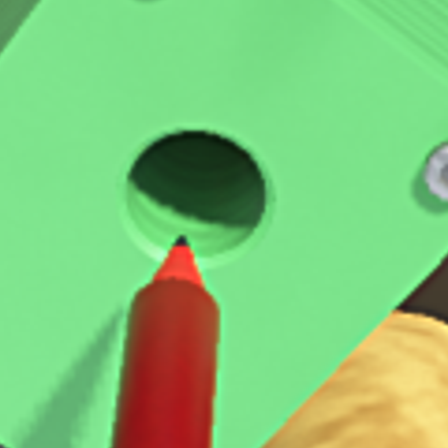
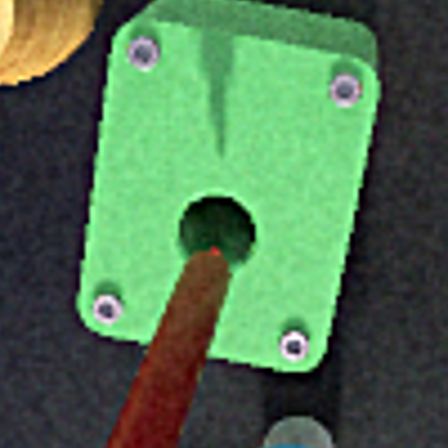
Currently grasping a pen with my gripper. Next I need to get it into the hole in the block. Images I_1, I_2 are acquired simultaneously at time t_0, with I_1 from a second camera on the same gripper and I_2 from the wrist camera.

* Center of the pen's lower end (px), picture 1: (182, 238)
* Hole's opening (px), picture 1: (195, 199)
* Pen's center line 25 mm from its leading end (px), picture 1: (166, 393)
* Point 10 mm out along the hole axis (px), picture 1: (189, 254)
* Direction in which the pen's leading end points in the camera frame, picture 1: [0.06, -0.64, 0.77]
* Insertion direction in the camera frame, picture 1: [0.06, -0.64, 0.77]
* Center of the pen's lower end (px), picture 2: (216, 249)
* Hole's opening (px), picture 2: (216, 232)
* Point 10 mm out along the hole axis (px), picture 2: (209, 250)
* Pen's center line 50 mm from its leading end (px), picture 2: (173, 364)
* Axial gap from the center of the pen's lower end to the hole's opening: 8.4 mm
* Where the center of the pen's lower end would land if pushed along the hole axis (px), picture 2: (221, 234)
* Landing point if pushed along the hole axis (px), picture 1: (187, 193)
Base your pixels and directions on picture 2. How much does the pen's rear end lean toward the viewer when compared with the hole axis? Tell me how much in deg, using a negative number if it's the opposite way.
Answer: 0
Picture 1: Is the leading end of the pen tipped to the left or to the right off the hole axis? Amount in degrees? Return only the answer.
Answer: 0°
